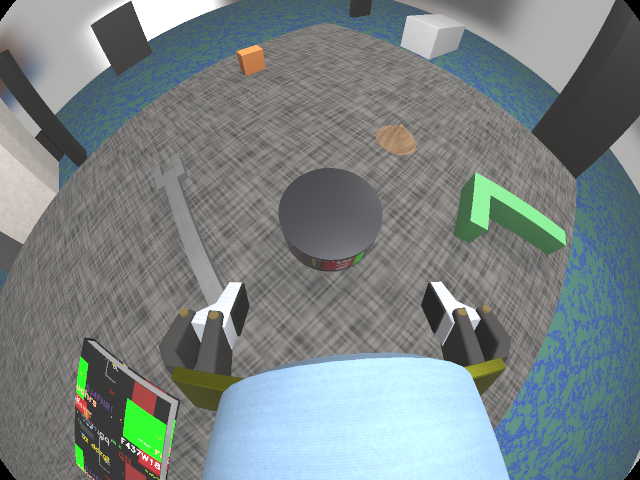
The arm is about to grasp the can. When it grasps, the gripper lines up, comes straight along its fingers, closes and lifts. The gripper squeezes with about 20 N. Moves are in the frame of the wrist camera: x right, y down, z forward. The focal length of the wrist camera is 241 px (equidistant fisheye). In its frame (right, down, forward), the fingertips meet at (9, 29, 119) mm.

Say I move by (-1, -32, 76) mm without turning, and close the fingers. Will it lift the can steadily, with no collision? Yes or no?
Yes

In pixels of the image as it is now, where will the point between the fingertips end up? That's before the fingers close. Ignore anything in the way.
(330, 235)

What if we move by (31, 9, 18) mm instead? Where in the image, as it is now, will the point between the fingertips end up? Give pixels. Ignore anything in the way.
(387, 303)

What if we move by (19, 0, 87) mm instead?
(352, 273)

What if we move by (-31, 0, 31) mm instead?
(286, 285)

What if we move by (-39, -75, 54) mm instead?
(279, 177)
